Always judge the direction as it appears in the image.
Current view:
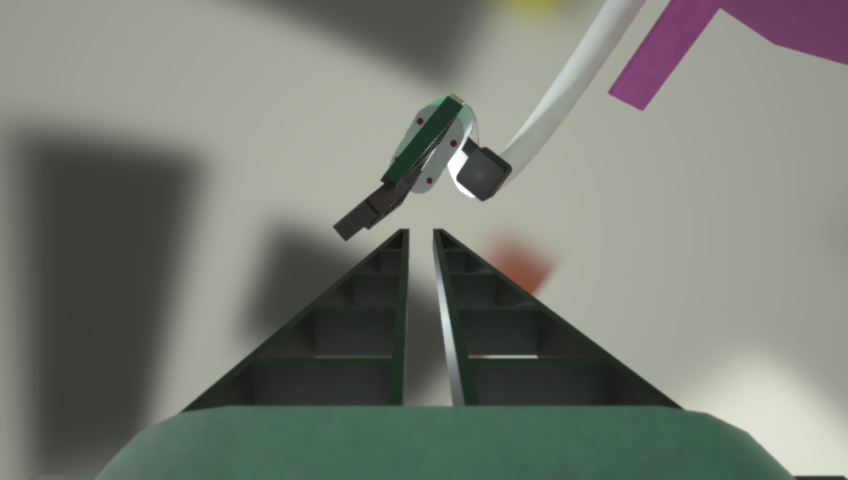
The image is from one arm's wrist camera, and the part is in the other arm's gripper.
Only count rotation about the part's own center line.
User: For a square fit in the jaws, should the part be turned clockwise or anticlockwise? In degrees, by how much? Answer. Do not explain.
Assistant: Anticlockwise, 18°

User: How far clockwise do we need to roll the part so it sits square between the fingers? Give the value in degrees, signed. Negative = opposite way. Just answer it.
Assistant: -18
